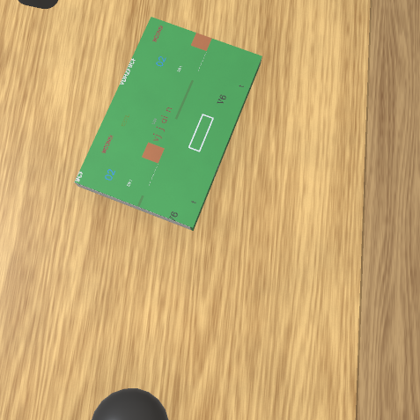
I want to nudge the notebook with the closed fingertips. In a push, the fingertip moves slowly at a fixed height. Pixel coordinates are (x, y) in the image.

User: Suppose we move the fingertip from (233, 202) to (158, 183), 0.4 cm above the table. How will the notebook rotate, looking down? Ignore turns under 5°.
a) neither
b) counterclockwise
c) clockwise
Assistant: c
